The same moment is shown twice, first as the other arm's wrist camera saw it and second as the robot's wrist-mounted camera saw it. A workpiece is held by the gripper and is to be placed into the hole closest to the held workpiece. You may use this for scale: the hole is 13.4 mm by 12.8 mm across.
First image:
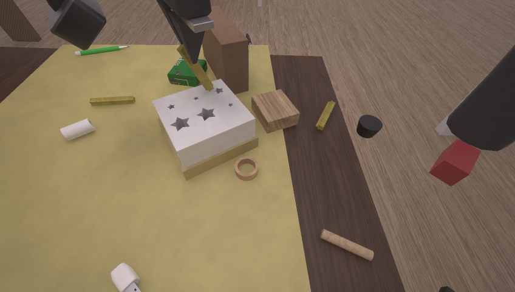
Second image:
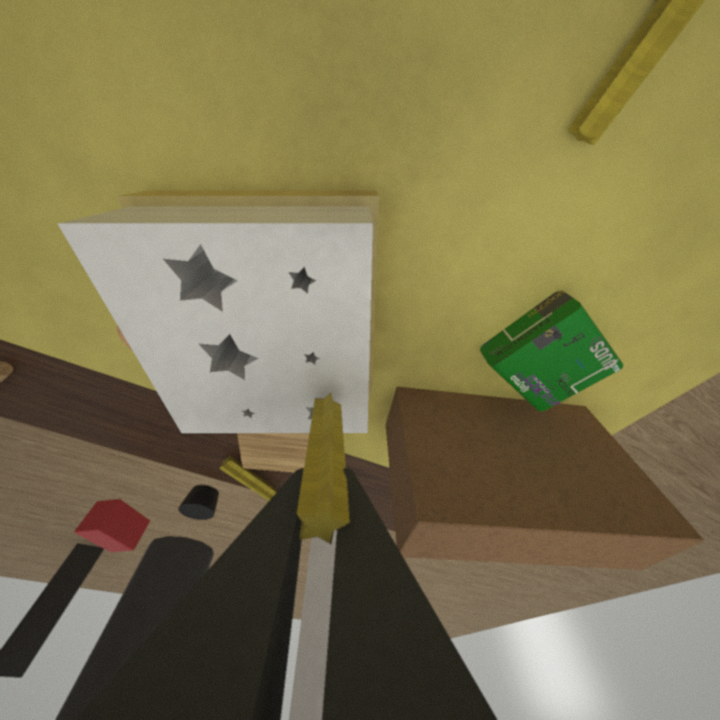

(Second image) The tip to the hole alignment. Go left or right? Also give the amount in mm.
3.0 mm left
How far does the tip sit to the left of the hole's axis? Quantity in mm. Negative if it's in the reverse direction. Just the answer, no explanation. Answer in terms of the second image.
-3.0
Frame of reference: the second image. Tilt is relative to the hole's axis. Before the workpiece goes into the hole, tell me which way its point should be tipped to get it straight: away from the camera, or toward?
Toward
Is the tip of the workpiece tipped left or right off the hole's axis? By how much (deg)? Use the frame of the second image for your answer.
2° left
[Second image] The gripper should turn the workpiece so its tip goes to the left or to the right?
So the tip goes to the right.
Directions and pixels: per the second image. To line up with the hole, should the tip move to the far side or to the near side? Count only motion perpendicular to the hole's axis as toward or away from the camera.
Far side
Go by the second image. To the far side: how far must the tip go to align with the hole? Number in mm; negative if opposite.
+9.7
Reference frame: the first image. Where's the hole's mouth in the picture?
(218,90)
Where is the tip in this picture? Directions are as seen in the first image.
(210,88)
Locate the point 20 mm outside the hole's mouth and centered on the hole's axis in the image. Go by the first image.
(217,77)
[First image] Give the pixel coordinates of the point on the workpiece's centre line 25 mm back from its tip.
(200,73)
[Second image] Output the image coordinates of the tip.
(326,404)
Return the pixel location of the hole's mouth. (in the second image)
(318,413)
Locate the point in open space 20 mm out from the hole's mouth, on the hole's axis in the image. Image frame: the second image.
(312,451)
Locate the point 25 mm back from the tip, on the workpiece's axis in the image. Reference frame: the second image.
(325,435)
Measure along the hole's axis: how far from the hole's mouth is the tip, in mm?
3.2 mm
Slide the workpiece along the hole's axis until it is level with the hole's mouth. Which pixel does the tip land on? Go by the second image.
(327,399)
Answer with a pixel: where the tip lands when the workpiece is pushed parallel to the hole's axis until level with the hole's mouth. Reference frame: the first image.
(210,90)
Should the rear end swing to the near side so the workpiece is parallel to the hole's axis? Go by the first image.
No
